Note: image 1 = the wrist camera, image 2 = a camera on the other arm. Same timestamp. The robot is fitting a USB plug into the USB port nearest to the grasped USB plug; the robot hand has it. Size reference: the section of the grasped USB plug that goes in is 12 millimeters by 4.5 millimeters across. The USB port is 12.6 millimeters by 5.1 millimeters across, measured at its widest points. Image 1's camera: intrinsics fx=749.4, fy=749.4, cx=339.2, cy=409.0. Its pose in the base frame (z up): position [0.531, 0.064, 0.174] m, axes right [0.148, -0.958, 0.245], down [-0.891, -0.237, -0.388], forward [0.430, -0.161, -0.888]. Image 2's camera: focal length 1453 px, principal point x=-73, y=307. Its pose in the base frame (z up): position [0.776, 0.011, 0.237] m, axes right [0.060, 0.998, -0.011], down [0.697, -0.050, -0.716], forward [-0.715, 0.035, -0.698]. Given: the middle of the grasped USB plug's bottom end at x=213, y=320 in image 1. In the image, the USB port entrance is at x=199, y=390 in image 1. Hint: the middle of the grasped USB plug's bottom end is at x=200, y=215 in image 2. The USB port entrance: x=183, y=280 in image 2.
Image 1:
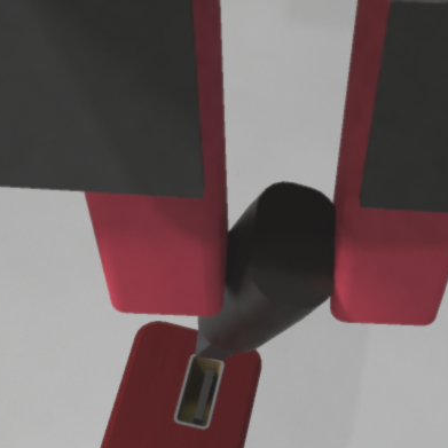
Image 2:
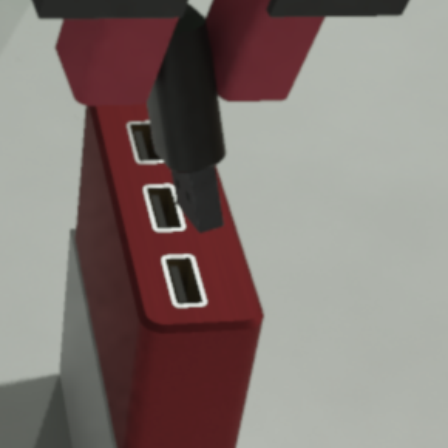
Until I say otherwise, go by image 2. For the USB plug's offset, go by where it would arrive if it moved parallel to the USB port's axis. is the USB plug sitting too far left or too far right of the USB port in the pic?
too far right
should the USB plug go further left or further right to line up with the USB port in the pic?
further left
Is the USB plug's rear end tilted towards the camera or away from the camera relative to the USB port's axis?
away
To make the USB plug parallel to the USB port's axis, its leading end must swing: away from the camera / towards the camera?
away
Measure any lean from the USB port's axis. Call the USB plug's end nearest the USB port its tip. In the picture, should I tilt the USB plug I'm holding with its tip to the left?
Yes
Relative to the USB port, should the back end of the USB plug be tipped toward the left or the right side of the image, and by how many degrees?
Toward the right side, 15 degrees
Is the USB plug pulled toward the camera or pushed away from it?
pulled
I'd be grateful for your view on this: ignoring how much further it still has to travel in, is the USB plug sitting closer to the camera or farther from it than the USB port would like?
closer
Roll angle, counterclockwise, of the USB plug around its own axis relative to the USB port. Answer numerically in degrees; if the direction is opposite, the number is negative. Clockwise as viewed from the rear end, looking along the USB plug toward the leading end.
9
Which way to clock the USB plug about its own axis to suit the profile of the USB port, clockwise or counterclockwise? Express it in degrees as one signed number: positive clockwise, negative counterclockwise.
9
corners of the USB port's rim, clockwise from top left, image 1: x=193, y=355, x=222, y=362, x=206, y=427, x=175, y=420
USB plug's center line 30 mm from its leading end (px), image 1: x=277, y=262
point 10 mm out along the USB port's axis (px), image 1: x=204, y=365
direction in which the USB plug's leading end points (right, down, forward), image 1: [-0.40, 0.12, 0.91]
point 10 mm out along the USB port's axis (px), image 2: x=190, y=239
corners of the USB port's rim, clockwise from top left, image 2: x=163, y=258, x=191, y=256, x=204, y=303, x=176, y=305
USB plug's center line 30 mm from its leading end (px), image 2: x=174, y=55
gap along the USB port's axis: 1.8 cm
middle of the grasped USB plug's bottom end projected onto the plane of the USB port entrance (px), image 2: x=187, y=293
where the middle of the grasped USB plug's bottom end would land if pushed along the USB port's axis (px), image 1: x=203, y=373
